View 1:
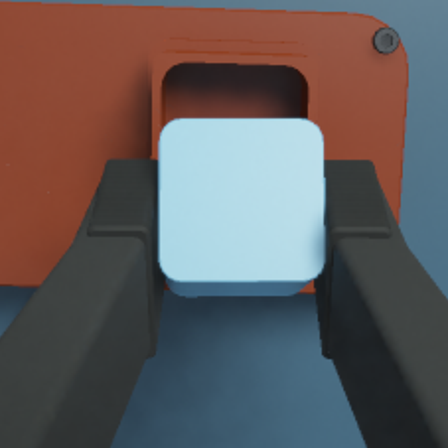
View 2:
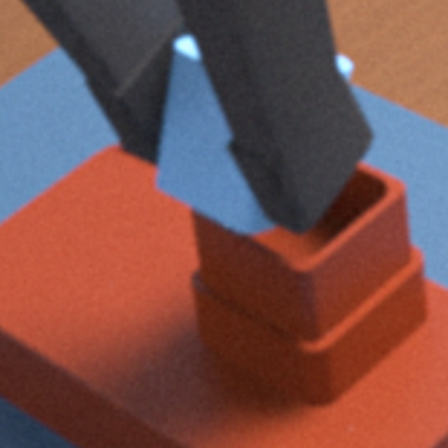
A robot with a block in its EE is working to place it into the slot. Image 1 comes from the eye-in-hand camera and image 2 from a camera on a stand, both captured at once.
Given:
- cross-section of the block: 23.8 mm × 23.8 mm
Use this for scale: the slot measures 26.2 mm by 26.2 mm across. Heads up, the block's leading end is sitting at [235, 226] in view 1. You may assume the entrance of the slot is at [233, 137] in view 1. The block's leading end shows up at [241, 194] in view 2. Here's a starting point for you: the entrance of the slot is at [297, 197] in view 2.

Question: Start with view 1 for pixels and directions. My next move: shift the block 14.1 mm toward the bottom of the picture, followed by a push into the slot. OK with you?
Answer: No. That move goes the wrong way. Swing the block's back end 21 degrees toward the bottom of the picture, pivoting on its leading end. Shift the block 14.1 mm toward the top of the picture. Then guide it straight in.
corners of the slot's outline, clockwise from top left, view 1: [161, 61], [310, 65], [303, 211], [159, 207]
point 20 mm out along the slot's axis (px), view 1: [235, 152]
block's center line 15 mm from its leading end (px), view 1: [239, 212]
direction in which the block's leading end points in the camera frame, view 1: [-0.04, 0.16, 0.99]
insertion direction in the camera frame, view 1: [-0.02, -0.20, 0.98]
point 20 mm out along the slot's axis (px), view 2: [286, 110]
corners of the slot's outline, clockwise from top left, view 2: [196, 208], [291, 134], [398, 186], [304, 265]
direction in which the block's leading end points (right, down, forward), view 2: [-0.13, 0.95, 0.27]
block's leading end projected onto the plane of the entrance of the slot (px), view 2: [248, 240]
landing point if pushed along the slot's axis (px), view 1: [234, 214]
